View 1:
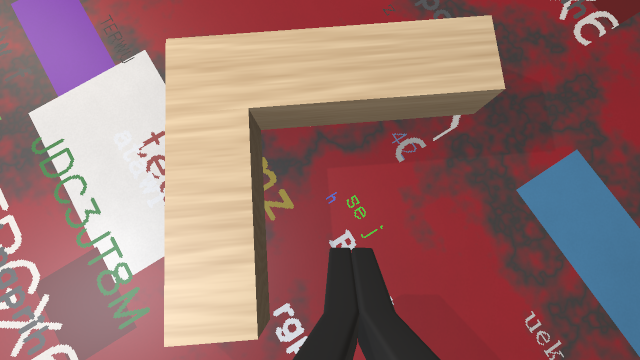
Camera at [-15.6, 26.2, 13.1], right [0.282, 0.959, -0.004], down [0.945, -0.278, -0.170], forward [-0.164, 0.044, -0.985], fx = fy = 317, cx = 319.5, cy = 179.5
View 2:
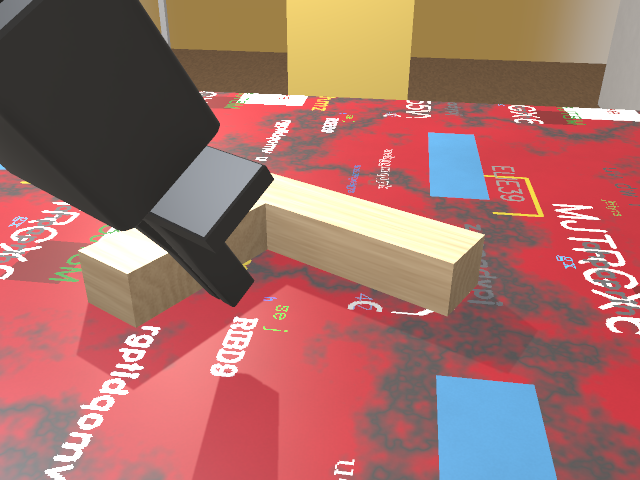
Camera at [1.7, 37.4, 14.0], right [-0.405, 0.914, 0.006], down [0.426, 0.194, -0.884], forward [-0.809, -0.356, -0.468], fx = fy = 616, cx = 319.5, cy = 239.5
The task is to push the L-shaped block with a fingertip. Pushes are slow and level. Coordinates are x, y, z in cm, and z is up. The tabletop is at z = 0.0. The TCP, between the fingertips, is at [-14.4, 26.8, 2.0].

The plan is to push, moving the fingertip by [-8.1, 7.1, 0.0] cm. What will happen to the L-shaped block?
It slides, and turns counterclockwise by about 25° (seen from above).

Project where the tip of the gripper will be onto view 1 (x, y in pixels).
[461, 6]
